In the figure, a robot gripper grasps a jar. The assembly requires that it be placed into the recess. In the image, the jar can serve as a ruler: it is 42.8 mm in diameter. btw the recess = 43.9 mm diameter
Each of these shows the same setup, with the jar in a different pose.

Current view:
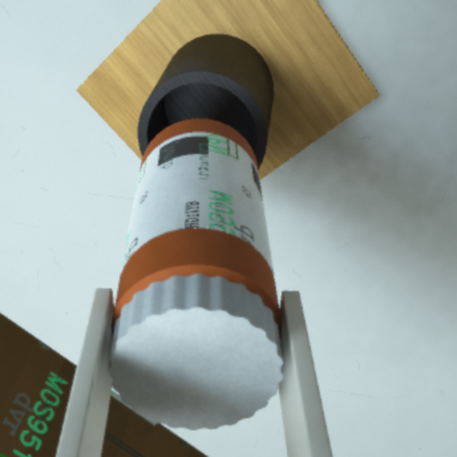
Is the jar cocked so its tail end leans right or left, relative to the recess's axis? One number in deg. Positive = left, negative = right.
-8

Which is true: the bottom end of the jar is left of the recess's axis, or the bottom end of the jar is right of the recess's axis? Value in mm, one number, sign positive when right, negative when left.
3

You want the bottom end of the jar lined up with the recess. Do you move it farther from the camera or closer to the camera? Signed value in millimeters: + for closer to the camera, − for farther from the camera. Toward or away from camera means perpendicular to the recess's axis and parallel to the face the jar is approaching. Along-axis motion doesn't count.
1

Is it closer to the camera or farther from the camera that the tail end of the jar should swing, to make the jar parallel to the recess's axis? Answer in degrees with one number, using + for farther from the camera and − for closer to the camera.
3
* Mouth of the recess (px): (201, 140)
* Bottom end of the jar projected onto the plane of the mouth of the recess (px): (207, 146)
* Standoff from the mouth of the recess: 25 mm

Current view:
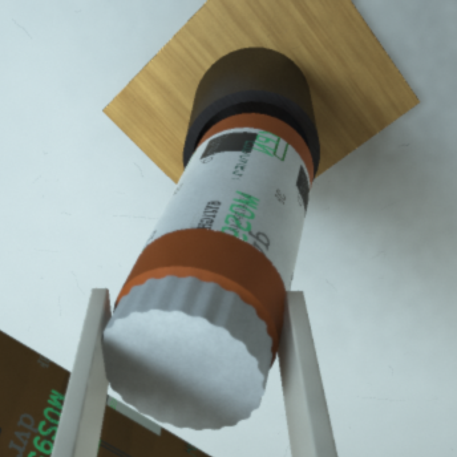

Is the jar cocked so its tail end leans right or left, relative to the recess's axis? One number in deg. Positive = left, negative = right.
9

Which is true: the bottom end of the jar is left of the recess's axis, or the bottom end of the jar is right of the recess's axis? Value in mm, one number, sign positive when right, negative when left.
1

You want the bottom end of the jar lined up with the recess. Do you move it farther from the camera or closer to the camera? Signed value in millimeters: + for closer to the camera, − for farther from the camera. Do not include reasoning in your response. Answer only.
-3

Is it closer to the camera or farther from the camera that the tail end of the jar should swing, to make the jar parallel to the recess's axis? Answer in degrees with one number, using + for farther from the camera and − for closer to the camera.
-1
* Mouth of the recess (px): (250, 159)
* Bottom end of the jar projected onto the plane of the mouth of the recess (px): (253, 152)
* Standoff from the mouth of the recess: 14 mm

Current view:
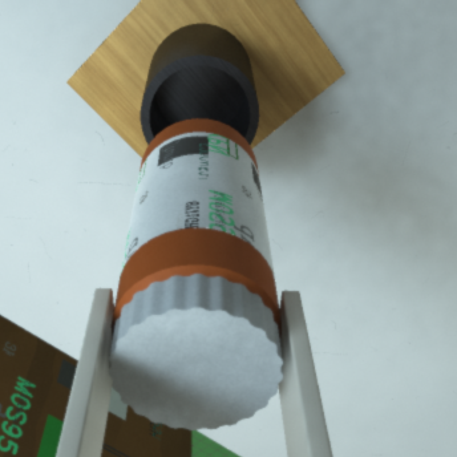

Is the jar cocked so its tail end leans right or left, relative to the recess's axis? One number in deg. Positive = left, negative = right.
0

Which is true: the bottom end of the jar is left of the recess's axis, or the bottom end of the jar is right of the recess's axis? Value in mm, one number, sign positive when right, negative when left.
0

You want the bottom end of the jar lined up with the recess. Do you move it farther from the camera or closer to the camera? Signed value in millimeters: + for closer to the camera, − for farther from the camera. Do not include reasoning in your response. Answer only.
0

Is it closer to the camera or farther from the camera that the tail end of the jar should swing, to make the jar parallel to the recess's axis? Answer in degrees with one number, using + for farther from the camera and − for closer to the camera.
0
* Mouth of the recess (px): (199, 118)
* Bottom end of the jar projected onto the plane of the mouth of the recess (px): (199, 118)
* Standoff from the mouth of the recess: 53 mm

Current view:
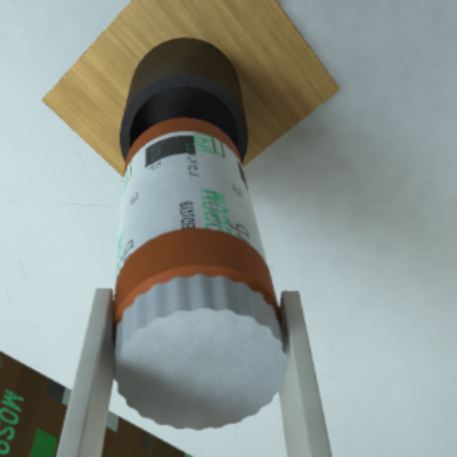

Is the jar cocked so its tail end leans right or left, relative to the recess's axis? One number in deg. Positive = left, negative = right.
-3

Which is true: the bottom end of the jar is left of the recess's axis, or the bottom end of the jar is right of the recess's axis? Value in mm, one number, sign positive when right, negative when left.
0

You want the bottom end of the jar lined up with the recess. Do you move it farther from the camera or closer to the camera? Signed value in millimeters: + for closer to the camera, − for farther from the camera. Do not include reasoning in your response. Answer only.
0

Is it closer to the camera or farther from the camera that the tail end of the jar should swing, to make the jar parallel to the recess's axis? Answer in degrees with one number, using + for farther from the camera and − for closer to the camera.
0
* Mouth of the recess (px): (183, 142)
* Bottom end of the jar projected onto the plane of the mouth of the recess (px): (183, 141)
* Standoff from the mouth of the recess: 28 mm

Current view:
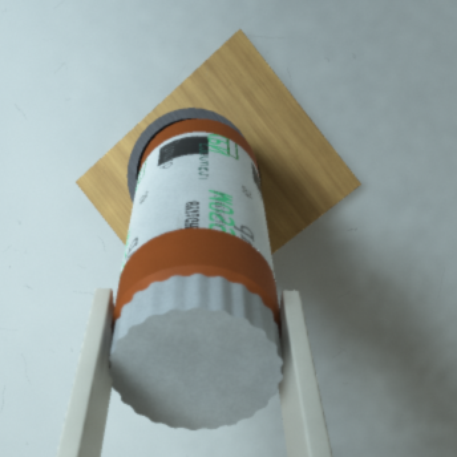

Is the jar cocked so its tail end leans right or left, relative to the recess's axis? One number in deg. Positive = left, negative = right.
-8

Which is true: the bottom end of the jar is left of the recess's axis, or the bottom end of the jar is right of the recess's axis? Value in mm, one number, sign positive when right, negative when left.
7

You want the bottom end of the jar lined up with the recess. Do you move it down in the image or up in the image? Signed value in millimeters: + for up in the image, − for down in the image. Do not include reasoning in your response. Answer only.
1

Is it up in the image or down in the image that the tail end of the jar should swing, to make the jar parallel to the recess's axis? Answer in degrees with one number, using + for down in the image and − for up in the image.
-31
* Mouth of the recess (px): (189, 175)
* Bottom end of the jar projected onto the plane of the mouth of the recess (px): (206, 179)

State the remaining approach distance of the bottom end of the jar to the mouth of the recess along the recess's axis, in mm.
Hard to tell from nearly end-on: about 10 to 34 mm. A side view would settle it.

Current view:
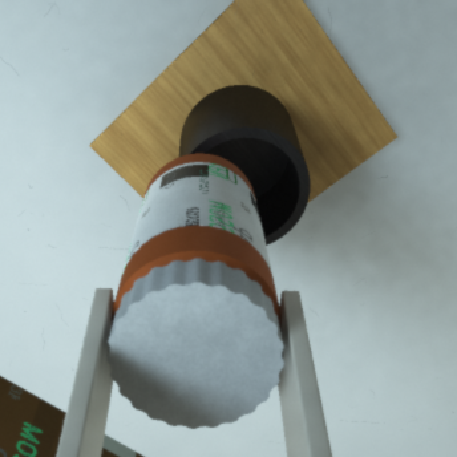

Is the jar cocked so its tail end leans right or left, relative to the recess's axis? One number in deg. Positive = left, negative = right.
0

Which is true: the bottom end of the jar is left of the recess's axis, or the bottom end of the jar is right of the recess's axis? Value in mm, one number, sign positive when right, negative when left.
-17

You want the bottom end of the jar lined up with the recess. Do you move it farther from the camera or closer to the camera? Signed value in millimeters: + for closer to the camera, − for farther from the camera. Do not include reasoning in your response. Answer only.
1

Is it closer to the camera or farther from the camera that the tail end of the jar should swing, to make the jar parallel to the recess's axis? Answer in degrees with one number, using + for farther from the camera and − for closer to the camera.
8
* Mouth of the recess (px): (242, 193)
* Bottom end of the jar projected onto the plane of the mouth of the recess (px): (199, 199)
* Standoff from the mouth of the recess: 8 mm

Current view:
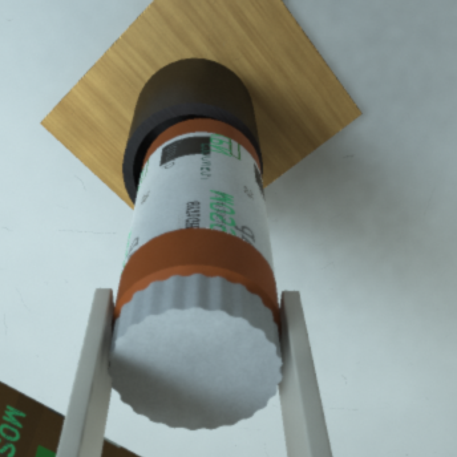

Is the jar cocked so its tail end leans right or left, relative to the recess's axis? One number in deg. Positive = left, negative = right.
1

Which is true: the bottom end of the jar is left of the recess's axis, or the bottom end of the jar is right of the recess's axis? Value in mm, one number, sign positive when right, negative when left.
3

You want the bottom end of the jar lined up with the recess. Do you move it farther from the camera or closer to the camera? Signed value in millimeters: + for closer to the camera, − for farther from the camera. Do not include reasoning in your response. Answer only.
0

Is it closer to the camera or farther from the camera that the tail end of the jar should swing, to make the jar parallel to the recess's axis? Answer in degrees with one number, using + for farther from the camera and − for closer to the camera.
0
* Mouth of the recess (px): (192, 173)
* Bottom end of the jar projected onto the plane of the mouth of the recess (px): (201, 173)
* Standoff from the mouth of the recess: 1 mm

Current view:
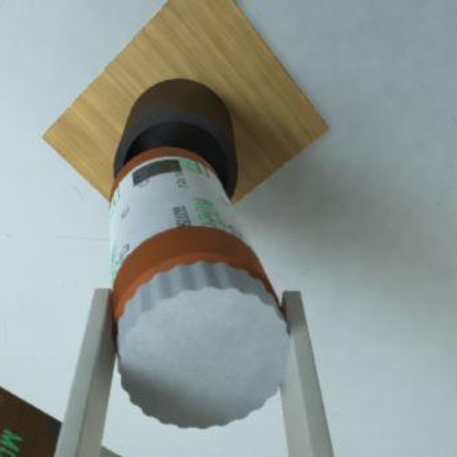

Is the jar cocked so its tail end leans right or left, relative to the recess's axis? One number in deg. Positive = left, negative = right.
-8

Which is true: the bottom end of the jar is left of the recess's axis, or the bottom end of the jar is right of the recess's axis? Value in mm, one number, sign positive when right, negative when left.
-2

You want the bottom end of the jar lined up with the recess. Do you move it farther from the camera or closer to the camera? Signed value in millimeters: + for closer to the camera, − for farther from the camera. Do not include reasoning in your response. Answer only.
1

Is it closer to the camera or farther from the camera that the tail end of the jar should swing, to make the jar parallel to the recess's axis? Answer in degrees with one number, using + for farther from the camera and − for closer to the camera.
4
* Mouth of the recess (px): (175, 174)
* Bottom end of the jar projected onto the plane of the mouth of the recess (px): (169, 175)
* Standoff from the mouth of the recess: 27 mm
